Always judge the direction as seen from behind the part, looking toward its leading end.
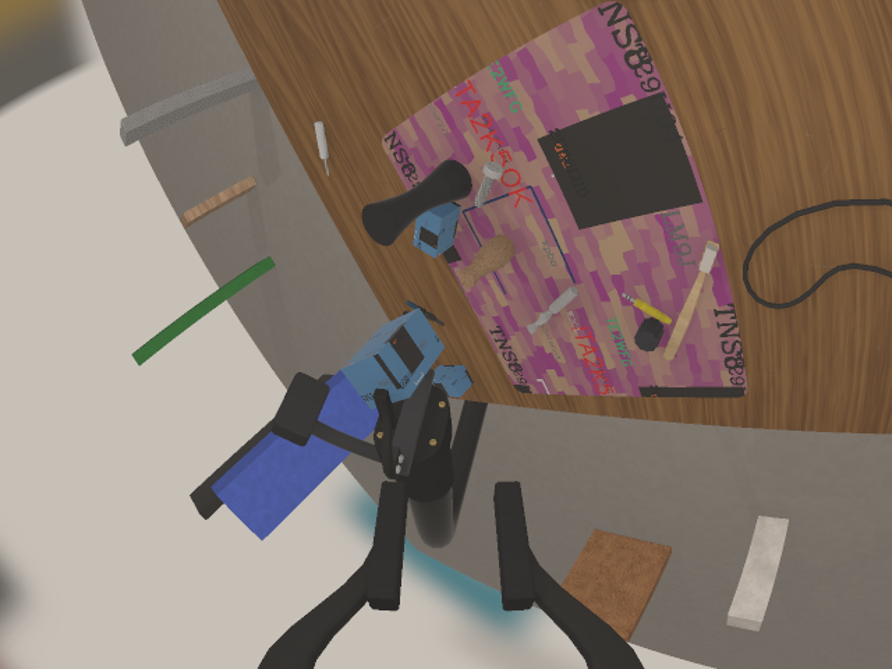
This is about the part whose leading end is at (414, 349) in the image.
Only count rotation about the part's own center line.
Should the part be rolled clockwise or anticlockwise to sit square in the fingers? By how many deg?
clockwise, 16°
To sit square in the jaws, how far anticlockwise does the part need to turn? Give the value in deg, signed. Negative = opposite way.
-16
